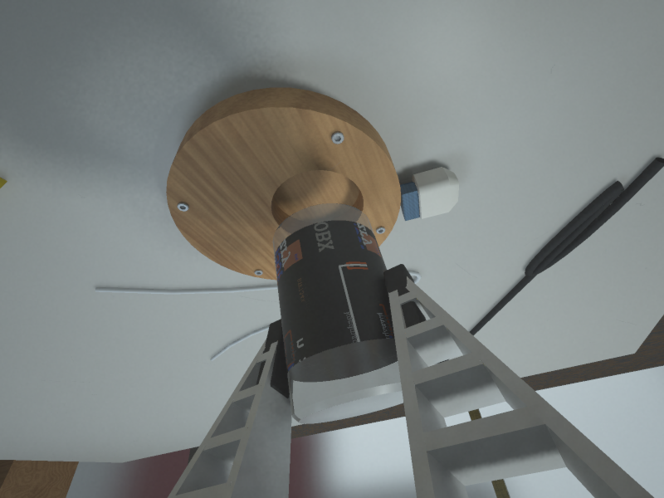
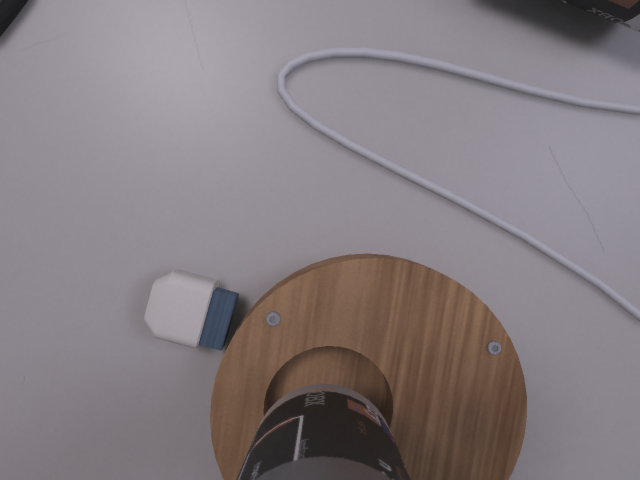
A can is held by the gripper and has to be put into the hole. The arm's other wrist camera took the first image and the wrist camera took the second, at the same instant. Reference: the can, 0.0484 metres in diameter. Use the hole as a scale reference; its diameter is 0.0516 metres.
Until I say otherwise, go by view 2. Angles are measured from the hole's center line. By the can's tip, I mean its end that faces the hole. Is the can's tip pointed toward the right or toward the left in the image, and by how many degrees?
Toward the right, 2°
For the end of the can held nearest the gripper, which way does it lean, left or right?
left
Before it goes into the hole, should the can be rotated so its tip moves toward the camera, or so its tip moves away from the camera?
It should be rotated so its tip moves toward the camera.
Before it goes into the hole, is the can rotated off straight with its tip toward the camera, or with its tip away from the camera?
It's rotated with its tip away from the camera.
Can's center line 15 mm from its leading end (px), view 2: [323, 473]
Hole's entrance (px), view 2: [328, 409]
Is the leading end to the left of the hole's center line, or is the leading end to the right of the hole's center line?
Left
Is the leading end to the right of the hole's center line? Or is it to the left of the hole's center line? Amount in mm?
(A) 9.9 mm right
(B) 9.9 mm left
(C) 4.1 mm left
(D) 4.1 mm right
C
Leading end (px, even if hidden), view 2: [323, 453]
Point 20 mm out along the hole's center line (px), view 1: [320, 235]
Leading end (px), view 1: [322, 235]
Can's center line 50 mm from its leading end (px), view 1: [344, 332]
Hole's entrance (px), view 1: [317, 208]
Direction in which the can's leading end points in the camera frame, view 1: [-0.20, -0.80, 0.56]
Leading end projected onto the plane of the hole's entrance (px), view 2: [319, 420]
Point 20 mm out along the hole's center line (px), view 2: [332, 434]
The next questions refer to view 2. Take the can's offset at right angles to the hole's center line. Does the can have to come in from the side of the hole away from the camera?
Yes
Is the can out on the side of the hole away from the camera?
Yes
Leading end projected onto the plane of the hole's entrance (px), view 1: [319, 201]
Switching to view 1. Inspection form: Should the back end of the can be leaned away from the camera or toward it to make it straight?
The back end should be leaned 5° toward the camera.
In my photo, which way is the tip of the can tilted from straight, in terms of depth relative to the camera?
Toward the camera
